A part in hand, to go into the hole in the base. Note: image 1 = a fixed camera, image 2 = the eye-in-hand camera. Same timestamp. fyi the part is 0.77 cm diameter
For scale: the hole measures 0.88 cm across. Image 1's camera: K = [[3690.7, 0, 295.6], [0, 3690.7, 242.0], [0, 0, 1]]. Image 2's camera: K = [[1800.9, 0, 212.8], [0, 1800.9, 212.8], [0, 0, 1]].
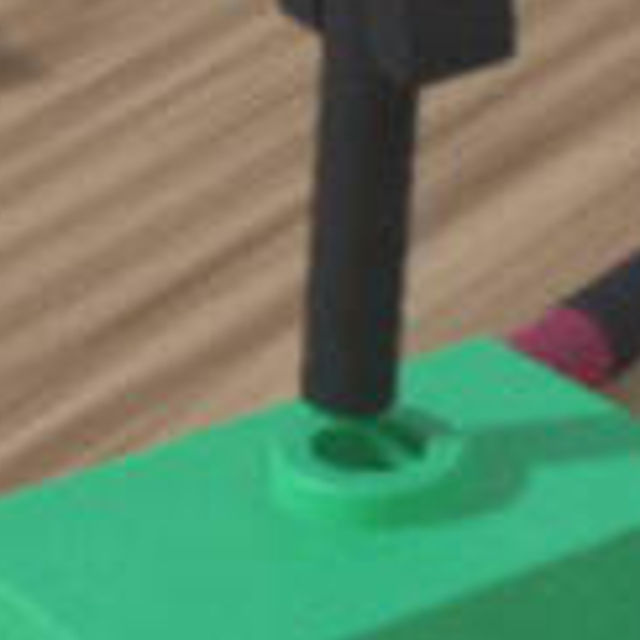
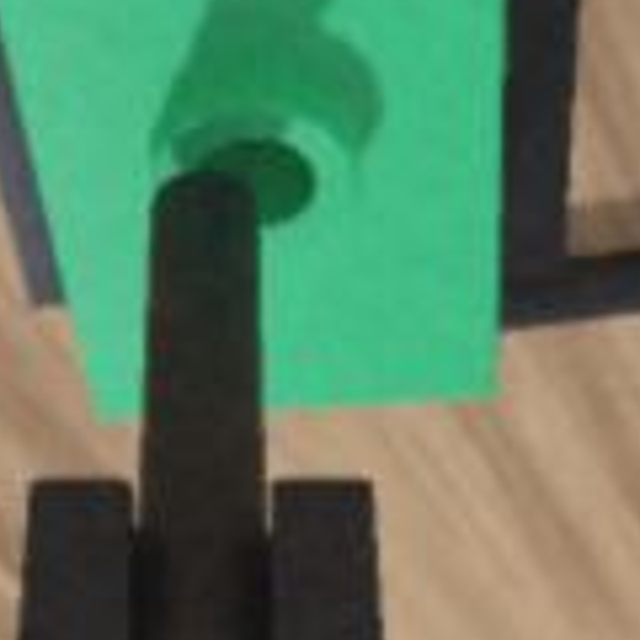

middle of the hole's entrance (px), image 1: (370, 445)
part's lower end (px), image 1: (347, 401)
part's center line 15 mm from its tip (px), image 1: (360, 220)
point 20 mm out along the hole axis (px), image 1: (367, 205)
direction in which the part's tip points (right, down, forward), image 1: [-0.06, 0.93, 0.36]
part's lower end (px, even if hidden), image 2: (204, 206)
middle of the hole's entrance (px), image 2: (254, 185)
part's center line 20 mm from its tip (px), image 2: (202, 420)
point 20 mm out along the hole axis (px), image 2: (259, 412)
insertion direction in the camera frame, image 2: [0.00, -0.73, 0.69]
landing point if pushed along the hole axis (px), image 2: (204, 183)
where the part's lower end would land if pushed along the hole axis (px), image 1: (348, 427)
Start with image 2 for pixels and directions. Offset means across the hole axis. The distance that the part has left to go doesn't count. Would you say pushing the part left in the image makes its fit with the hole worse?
Yes
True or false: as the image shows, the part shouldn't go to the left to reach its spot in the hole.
True
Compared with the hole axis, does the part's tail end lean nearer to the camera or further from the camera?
nearer
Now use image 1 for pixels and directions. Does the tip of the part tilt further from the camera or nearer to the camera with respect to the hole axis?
nearer
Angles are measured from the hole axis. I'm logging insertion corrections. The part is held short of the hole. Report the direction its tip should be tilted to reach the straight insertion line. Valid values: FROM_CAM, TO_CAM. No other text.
FROM_CAM
